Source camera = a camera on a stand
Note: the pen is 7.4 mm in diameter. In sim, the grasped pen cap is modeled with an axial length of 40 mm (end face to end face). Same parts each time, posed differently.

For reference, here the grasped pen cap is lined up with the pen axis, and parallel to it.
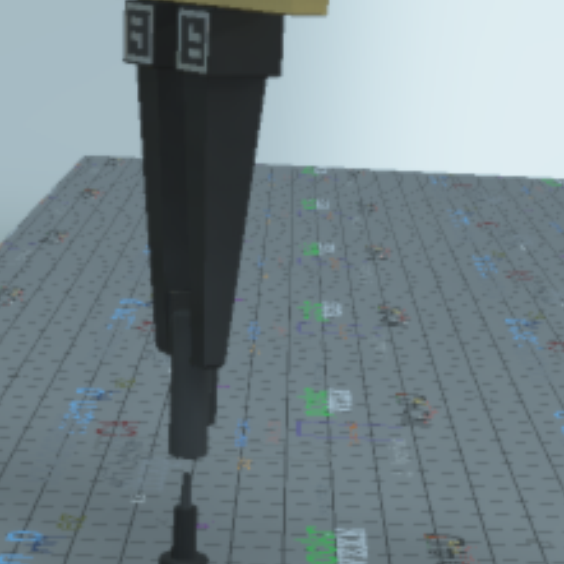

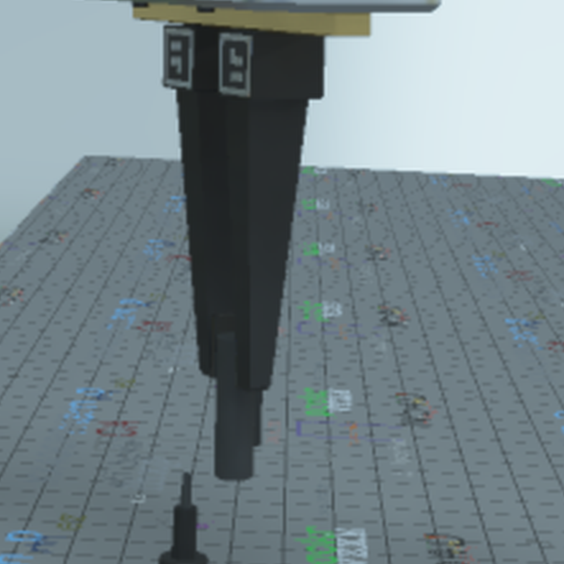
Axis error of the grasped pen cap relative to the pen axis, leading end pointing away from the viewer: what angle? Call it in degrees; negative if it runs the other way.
1

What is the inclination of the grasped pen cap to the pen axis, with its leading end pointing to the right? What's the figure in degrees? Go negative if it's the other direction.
1
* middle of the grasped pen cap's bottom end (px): (233, 475)

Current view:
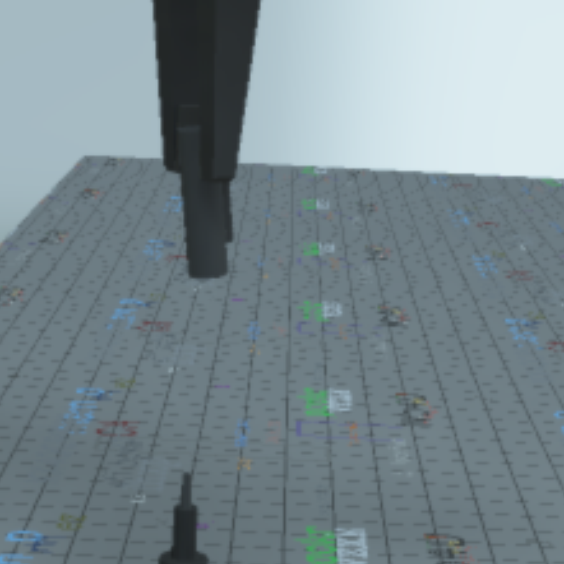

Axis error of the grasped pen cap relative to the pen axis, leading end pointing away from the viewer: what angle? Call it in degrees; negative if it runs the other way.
2

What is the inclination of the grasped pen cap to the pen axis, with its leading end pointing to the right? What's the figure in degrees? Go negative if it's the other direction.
7
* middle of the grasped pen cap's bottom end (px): (208, 275)

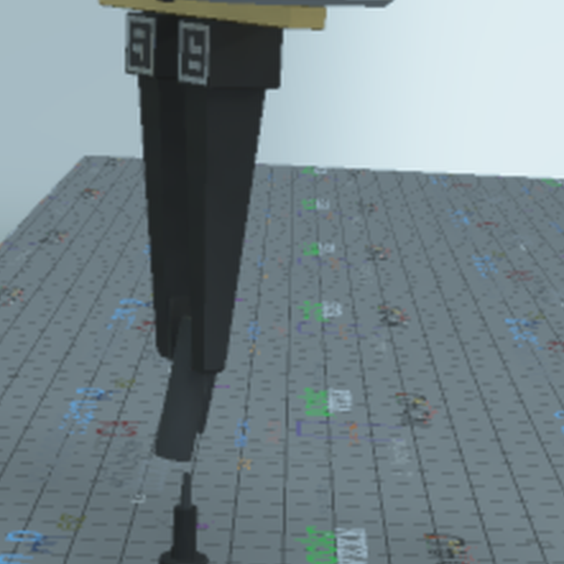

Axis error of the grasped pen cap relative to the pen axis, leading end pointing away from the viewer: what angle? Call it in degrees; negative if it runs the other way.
-5

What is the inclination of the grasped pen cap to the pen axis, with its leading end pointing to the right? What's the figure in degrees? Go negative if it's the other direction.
-10
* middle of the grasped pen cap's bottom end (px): (172, 457)

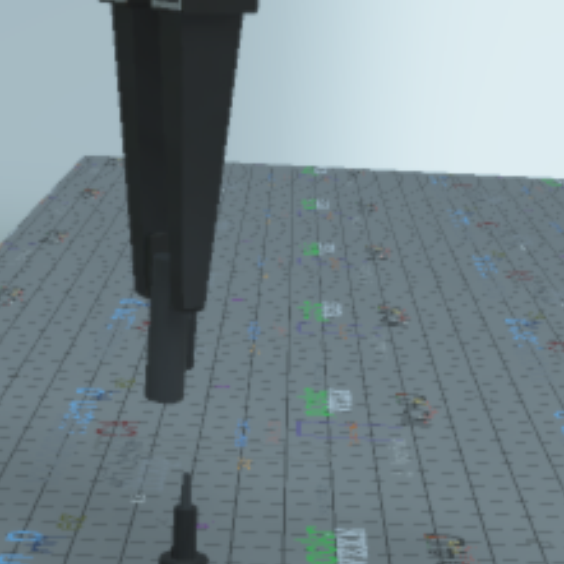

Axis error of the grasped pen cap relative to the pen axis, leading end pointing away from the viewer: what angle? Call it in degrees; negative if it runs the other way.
3

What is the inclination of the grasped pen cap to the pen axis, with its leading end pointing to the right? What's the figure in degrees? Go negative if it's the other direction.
-2
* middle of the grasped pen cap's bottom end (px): (163, 397)

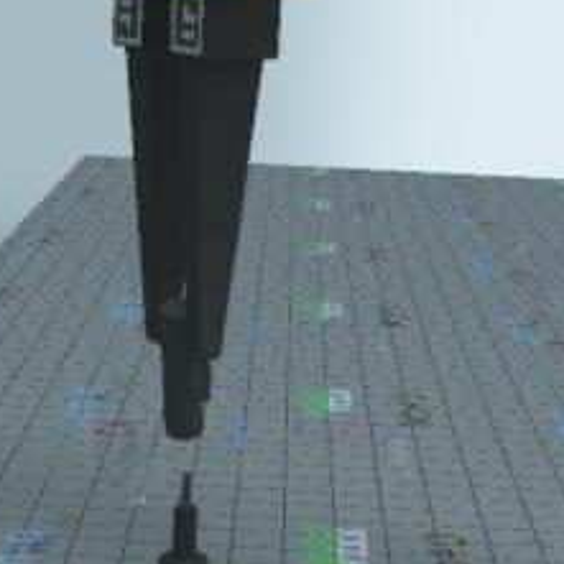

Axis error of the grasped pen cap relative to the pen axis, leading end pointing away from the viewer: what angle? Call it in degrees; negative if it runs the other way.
21

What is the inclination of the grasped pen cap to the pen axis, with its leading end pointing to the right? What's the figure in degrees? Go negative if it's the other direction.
3
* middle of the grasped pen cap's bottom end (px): (184, 430)

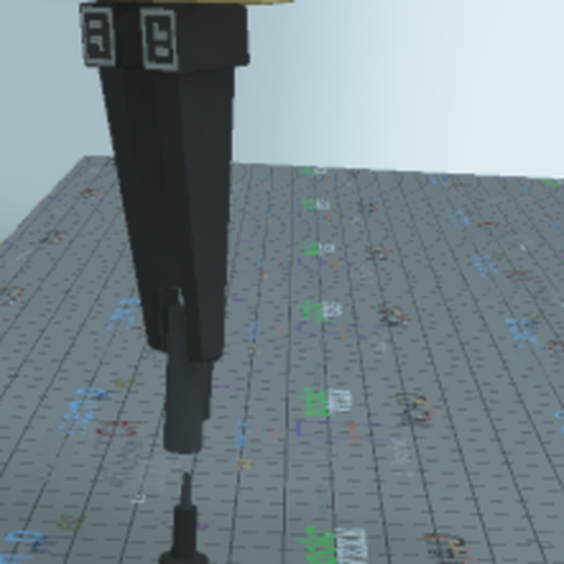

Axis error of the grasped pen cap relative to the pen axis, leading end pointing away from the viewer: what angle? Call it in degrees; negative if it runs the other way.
-1

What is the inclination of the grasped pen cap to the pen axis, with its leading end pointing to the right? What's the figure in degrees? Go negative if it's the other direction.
0
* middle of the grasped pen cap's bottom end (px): (182, 449)

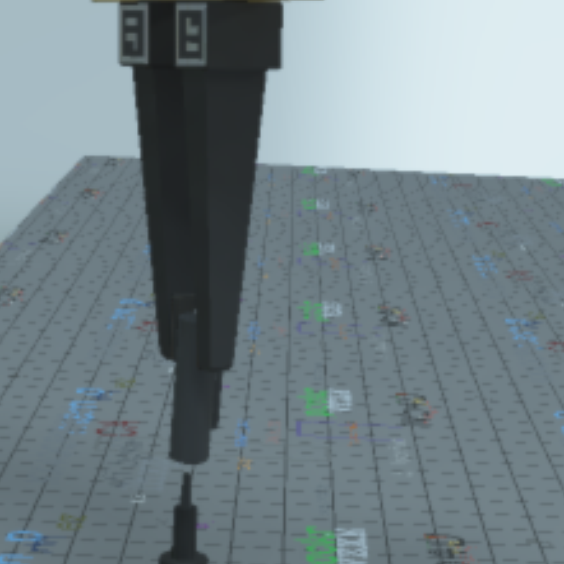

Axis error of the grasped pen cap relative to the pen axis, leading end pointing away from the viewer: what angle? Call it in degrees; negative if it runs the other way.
4

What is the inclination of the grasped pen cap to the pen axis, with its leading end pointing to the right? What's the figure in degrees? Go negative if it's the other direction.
-2
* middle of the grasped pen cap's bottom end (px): (188, 458)
